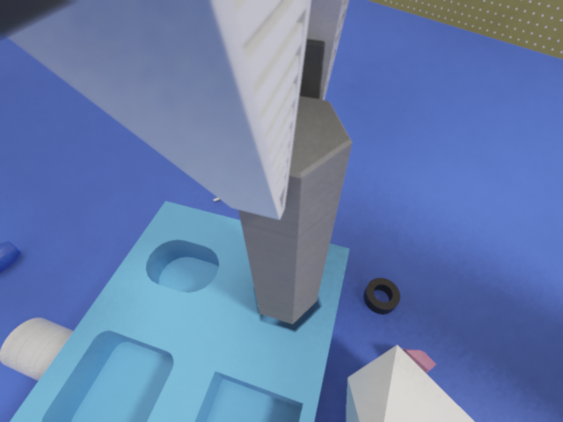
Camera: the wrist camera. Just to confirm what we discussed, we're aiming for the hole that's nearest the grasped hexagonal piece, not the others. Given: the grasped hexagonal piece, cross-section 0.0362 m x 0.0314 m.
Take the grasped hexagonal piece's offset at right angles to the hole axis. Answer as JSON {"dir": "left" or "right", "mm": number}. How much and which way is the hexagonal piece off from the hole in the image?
{"dir": "left", "mm": 1.0}
